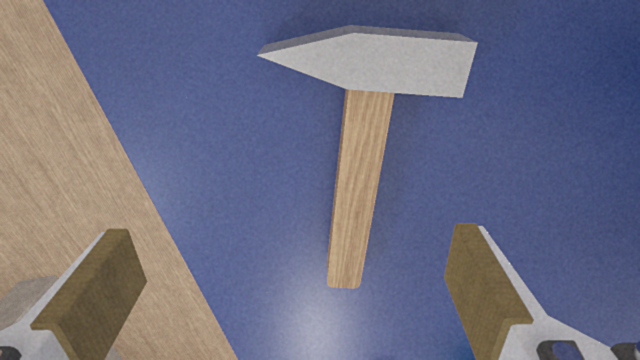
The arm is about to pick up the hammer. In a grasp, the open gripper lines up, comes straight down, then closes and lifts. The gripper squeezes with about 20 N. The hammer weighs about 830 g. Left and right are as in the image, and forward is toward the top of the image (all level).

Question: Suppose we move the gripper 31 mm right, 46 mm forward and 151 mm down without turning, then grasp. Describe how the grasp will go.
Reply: A finger hits the hammer on the way in.
